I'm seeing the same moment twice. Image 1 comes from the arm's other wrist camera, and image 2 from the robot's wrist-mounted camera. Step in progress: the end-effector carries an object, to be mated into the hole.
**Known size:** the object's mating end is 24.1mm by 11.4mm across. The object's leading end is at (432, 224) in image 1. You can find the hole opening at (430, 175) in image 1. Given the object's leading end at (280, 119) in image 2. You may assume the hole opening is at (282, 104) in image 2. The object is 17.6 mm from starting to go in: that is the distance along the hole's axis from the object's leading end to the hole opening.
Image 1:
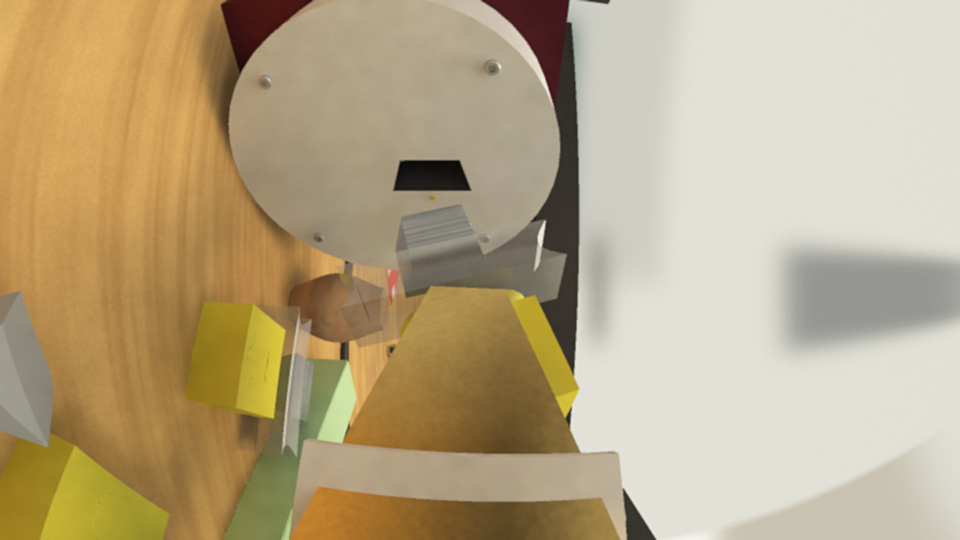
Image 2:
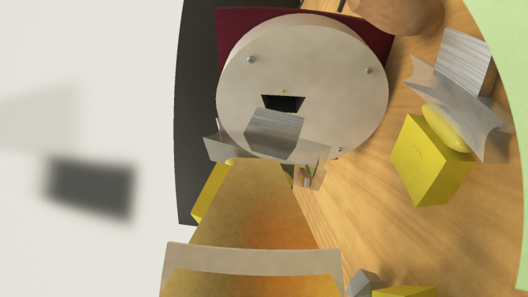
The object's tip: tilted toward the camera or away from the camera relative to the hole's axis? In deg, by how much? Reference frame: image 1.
6 deg away
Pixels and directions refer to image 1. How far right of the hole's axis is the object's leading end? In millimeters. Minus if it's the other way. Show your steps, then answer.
Tip at (432, 224), hole at (430, 175)
Gap along the axis ≈ 17.6 mm
Pushed straight in, it lands at (437, 184)
Its miss has a component of 7.3 px right
Scale that way ≈ 3.2 px/mm
Offset = 7.3 / 3.2 = 2.3 mm
Answer: +2.3
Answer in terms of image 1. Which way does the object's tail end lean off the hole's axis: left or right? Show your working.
Tip at (432, 224)
20 mm back along its center line: (449, 276)
If it were straight, that would be at (427, 281)
The difference has a component of 21.6 px right
At about 3.95 px/mm, that's 21.6 / 3.95 = 5.5 mm
Its tail end leans asin(5.5 / 20) = 16° that way, so its tip points left
Answer: right
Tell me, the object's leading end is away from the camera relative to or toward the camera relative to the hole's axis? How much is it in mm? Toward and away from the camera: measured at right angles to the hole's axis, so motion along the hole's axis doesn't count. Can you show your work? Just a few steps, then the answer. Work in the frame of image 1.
Image 1: tip at (432, 224), hole at (430, 175)
Image 2: tip at (280, 119), hole at (282, 104)
Let g be the gap along the axis, d the offset away from image 1's camera, and s the offset to the right in image 1
s ≈ 2.3 mm
In image 1 it looks 13.7 mm out along the axis: 0.64 g + 0.77 d - 0.01 s = 13.7
In image 2 it looks 7.8 mm out along the axis: 0.61 g - 0.76 d - 0.2 s = 7.8
Solving: g = 17.6 mm, d = 3.2 mm
Answer: 3.2 mm away
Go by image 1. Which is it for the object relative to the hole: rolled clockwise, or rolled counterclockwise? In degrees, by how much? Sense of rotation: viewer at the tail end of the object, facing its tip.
1 deg counterclockwise
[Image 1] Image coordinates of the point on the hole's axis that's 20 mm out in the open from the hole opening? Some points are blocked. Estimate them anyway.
(424, 221)
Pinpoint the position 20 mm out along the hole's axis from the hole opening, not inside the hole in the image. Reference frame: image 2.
(283, 128)
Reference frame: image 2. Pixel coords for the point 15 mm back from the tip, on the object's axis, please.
(271, 141)
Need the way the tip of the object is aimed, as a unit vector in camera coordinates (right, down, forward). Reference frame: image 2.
[0.32, -0.75, 0.57]
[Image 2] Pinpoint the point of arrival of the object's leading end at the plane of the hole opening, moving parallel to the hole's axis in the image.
(280, 99)
